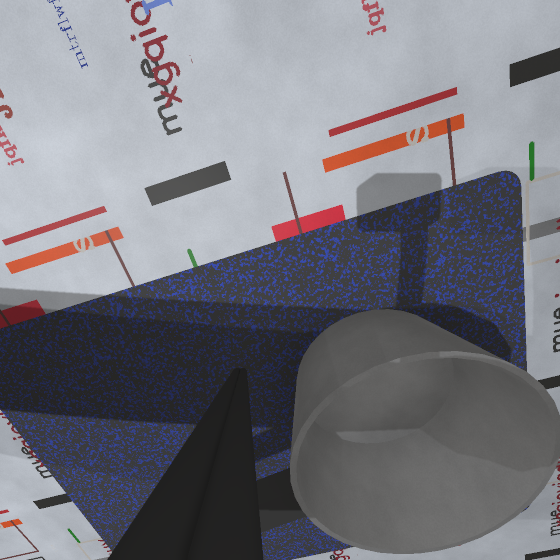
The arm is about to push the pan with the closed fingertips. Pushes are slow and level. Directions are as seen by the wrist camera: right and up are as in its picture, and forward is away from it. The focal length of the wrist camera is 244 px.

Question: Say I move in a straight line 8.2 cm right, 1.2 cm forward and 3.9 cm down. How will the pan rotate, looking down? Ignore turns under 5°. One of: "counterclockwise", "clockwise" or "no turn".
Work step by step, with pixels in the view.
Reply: The push goes from [240, 371] to [375, 426].
In the view, it goes mostly right.
The center of mass is at [378, 412]. Projected to the push's height, it's at [388, 434].
The push's line passes through the center of mass.
Pushing right, through the center of mass, slides it with almost no turn.
Answer: no turn

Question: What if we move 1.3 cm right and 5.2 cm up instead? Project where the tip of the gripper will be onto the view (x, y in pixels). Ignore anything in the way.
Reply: [262, 279]

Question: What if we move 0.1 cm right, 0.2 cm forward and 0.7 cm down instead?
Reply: [243, 381]
